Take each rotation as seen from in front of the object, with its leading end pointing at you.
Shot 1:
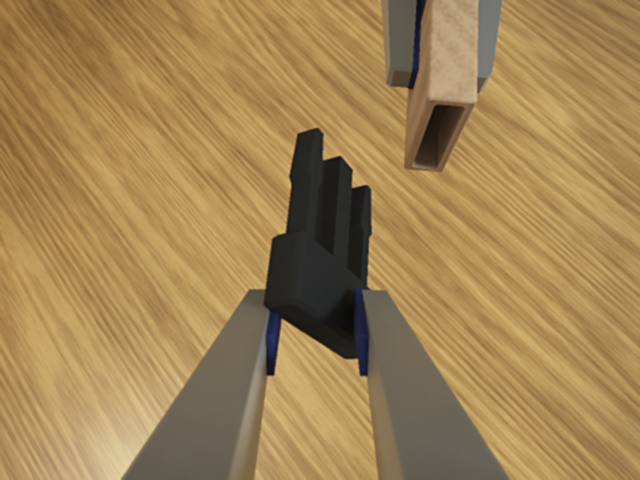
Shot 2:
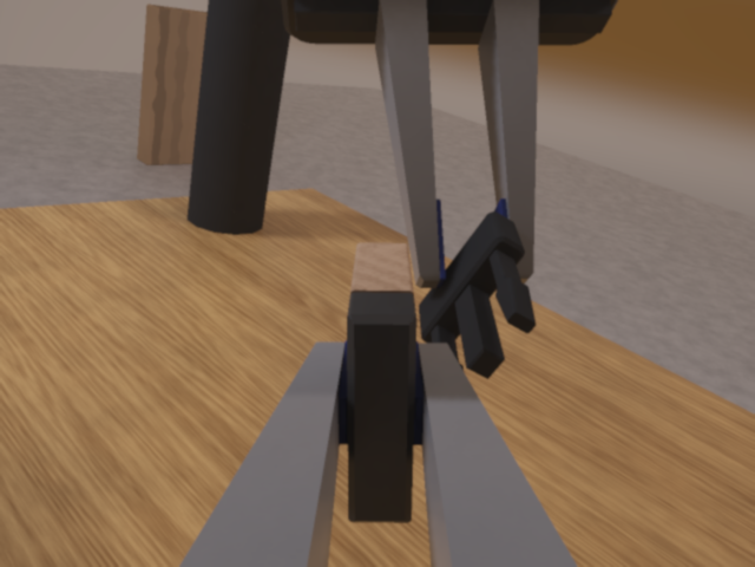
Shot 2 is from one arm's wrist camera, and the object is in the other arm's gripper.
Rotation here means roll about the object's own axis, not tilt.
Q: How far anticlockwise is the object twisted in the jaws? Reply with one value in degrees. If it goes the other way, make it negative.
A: -30
